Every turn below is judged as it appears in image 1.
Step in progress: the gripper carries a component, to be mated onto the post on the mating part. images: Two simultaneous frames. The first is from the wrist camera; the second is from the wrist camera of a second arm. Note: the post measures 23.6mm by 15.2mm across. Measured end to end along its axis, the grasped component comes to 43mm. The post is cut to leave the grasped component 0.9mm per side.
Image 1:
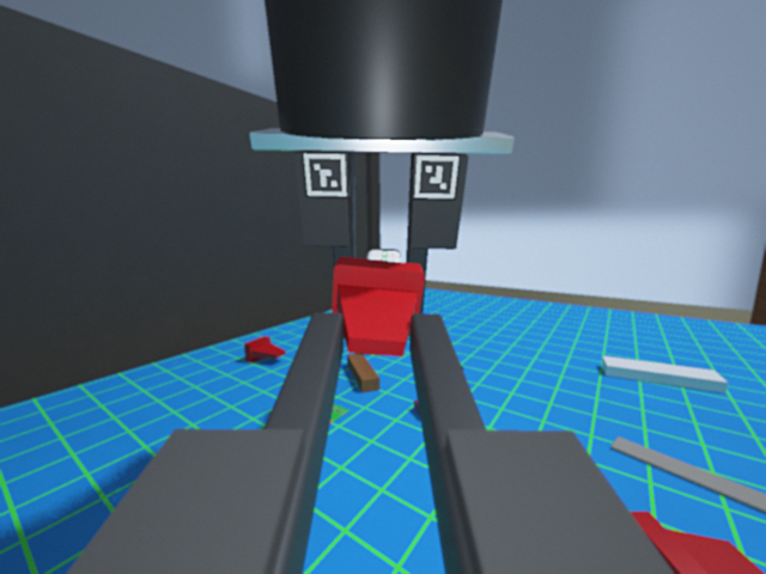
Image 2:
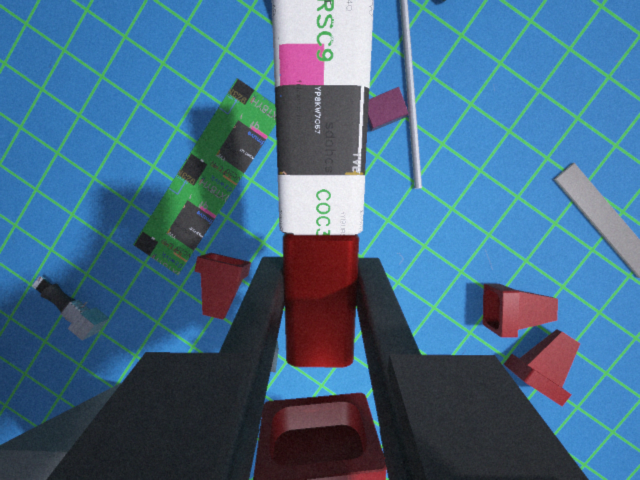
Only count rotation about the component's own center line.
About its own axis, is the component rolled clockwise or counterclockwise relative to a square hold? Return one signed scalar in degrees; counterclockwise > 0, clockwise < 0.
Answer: -5
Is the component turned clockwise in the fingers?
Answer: Yes
